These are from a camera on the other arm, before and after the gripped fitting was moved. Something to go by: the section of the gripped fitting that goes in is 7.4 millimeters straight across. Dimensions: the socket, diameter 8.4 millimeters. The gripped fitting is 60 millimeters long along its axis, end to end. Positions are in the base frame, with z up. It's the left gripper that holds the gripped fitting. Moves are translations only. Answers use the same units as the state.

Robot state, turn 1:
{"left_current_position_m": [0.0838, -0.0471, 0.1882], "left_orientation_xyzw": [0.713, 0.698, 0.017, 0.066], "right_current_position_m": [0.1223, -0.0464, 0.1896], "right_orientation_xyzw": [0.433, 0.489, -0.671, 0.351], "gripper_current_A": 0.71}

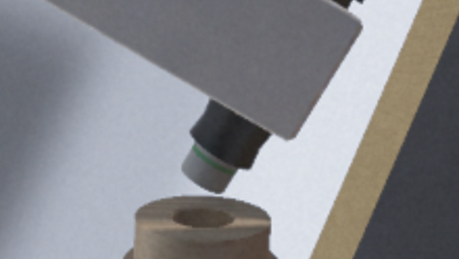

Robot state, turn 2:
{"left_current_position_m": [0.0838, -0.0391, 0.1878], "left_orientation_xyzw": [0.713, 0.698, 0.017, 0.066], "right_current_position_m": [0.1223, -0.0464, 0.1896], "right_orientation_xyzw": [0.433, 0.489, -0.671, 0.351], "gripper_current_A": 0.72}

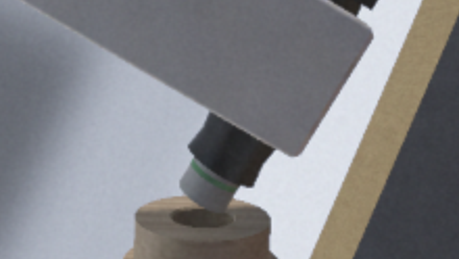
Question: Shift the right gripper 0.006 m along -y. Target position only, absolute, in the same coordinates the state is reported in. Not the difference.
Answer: [0.1223, -0.0524, 0.1896]

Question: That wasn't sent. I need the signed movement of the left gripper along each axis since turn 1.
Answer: [0.0000, 0.0080, -0.0004]
